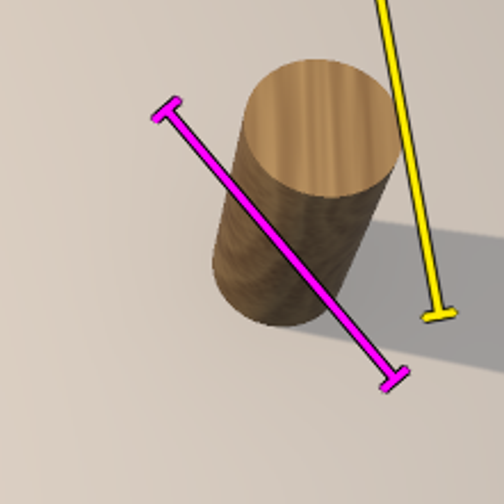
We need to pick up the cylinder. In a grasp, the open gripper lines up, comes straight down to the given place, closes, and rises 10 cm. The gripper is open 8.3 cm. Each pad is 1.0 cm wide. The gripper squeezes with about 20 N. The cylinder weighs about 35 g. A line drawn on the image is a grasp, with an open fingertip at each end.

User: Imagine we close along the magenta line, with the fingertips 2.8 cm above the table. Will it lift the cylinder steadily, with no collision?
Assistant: Yes.
